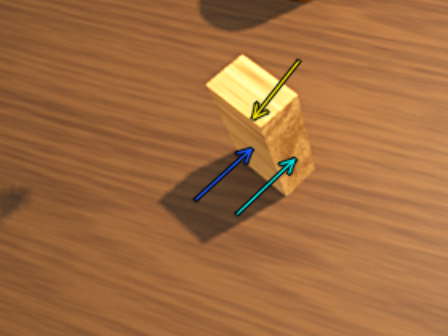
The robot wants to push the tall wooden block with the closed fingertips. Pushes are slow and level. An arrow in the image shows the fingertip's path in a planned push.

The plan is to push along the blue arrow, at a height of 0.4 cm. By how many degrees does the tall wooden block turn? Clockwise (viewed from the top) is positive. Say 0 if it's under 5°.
25
